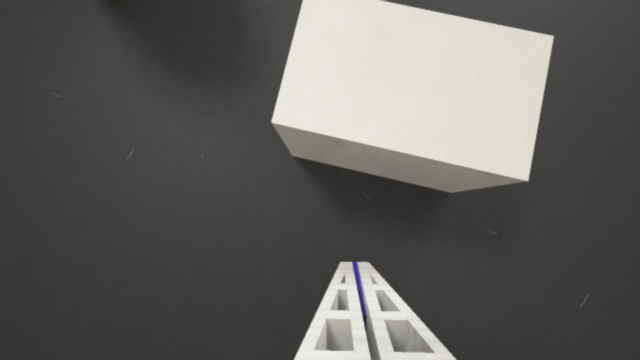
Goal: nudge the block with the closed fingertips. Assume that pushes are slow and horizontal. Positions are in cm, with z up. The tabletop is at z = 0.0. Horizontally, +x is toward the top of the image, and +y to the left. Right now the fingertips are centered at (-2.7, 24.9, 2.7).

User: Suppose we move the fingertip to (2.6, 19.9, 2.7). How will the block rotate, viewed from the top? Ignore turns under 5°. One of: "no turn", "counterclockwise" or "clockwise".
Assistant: counterclockwise

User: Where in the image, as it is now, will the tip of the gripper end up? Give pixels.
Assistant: (480, 138)

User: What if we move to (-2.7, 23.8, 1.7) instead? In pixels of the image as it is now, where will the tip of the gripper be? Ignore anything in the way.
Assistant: (378, 272)

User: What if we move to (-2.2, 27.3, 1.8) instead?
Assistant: (293, 261)
